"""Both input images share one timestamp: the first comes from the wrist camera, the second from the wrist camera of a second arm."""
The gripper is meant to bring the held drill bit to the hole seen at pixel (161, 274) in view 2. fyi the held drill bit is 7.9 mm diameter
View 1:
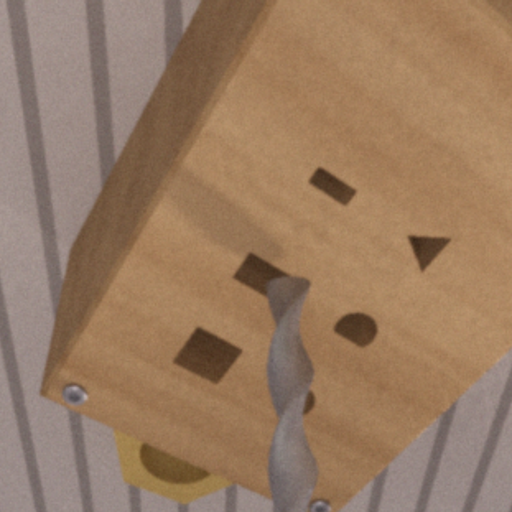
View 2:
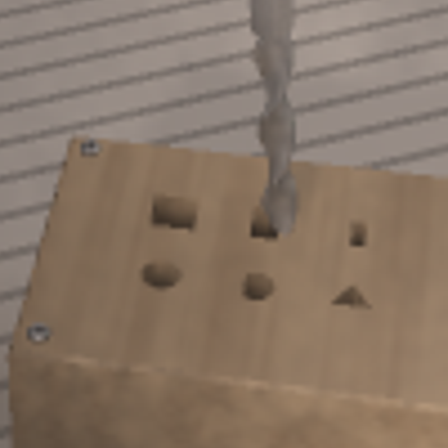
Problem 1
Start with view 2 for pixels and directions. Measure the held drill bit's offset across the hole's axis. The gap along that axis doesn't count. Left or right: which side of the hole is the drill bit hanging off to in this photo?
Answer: right
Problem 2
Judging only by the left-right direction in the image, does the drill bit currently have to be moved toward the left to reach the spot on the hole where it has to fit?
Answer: Yes
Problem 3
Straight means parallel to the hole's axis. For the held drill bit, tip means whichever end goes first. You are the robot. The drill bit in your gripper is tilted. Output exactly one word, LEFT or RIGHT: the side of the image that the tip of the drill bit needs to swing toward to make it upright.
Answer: LEFT
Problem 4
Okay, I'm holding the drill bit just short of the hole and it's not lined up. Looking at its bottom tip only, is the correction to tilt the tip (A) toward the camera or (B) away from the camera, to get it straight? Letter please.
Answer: A
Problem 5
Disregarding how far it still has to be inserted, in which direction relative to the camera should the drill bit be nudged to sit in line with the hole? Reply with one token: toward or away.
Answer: toward
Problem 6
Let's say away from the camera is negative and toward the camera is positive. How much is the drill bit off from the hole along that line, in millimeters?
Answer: -15.9 mm
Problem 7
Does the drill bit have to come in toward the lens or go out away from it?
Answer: in
